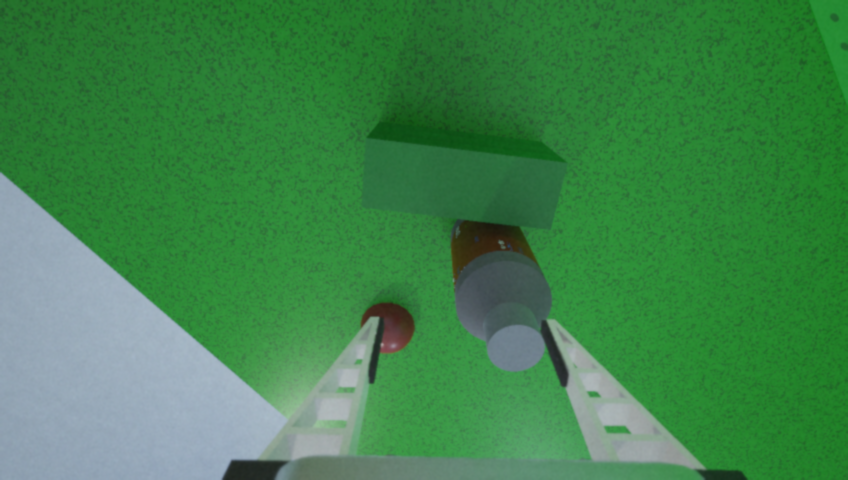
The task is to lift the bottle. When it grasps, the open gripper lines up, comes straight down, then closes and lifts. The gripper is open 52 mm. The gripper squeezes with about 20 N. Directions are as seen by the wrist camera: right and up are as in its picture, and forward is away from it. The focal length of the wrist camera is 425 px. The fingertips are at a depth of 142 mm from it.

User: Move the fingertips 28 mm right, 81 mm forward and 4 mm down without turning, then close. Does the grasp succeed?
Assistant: No.

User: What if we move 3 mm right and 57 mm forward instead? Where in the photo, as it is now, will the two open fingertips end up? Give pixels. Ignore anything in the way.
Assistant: (402, 299) and (514, 300)

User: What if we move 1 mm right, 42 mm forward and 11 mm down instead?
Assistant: (395, 328) and (515, 330)

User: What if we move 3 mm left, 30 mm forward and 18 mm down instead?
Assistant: (384, 351) and (513, 354)

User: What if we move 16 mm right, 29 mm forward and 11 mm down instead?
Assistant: (429, 336) and (560, 338)

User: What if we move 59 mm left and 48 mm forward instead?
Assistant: (263, 302) and (379, 303)

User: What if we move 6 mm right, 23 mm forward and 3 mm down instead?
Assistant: (404, 318) and (539, 320)

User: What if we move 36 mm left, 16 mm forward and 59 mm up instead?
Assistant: (290, 155) and (430, 156)

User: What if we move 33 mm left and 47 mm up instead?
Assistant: (285, 181) and (441, 182)
